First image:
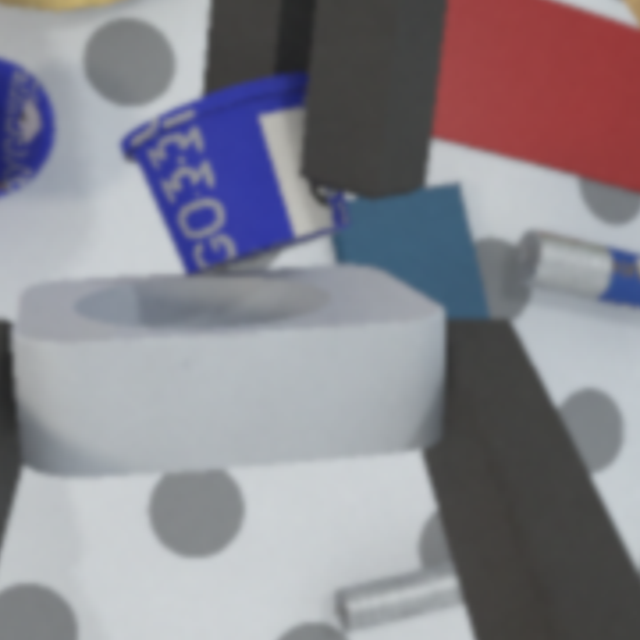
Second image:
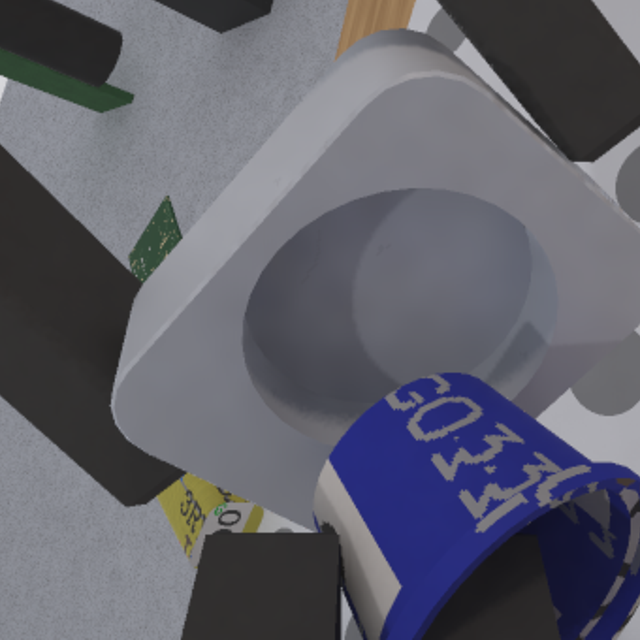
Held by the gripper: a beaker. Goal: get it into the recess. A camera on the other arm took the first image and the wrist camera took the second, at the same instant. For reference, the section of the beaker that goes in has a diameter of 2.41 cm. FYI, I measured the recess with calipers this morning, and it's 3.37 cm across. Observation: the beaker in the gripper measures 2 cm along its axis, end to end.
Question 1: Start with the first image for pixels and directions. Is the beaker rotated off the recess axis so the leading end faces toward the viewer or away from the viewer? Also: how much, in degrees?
Toward, 13°
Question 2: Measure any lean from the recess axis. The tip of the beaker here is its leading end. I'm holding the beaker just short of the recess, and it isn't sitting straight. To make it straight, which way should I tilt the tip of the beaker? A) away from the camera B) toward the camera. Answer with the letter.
A
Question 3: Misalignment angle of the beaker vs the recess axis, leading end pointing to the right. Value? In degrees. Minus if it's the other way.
16
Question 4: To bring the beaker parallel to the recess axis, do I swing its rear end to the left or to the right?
Right
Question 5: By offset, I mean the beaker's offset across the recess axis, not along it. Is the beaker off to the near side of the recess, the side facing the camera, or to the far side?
far
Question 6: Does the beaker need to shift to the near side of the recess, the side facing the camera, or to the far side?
near
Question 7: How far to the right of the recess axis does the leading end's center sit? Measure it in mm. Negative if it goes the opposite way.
9.2
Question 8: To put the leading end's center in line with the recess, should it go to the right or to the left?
Left
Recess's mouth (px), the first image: (202,300)
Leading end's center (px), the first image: (269,250)
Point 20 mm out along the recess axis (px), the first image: (196,146)
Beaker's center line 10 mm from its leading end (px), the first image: (247,183)
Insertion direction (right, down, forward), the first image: [0.03, 0.99, 0.16]
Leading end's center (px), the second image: (413,467)
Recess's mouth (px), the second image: (404,332)
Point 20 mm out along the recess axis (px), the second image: (452,482)
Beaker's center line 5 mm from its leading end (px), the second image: (439,499)
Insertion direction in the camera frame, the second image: [-0.16, -0.43, 0.89]
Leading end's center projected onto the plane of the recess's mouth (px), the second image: (405,437)
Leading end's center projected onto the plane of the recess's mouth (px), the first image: (269,281)
